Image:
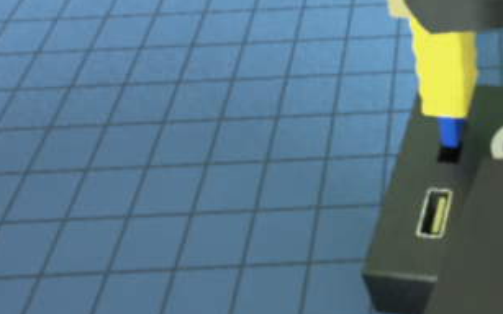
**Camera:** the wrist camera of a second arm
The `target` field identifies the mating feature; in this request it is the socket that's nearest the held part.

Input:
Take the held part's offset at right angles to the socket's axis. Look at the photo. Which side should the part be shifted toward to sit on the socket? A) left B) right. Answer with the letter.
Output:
A

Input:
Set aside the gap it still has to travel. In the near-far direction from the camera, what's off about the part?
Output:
It's too far from the camera.

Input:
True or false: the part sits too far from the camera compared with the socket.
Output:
True

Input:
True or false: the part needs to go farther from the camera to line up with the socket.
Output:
False

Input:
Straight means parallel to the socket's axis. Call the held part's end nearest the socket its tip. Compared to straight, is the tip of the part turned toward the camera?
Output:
Yes

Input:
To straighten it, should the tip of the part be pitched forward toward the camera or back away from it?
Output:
The tip should be pitched back away from the camera.

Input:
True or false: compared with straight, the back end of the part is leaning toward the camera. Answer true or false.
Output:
false
